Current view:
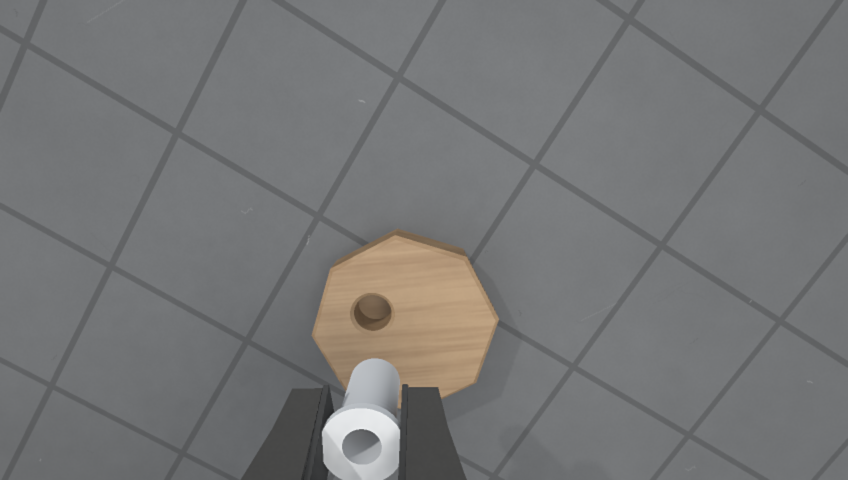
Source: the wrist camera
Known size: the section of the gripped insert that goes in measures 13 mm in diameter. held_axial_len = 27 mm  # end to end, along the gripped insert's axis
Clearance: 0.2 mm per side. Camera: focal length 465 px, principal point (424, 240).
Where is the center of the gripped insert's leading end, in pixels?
(375, 381)
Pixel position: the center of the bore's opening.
(372, 314)
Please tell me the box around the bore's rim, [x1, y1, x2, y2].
[353, 296, 391, 332]
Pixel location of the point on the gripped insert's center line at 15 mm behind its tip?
(368, 413)
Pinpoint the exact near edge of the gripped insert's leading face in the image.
(381, 359)
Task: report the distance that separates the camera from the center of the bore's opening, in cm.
16.7 cm
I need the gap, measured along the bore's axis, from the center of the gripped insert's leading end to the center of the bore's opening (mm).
42.9
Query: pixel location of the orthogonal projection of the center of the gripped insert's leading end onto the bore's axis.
(355, 371)
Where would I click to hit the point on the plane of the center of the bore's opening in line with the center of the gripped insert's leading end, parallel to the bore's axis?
(387, 321)
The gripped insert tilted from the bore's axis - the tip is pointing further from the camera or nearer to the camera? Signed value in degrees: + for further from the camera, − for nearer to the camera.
0
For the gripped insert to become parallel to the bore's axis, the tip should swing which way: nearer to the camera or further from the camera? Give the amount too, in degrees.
0°
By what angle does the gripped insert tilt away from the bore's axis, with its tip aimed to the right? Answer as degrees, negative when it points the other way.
0
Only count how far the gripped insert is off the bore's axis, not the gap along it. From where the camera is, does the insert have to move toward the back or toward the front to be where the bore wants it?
front
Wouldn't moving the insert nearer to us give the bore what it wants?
Yes
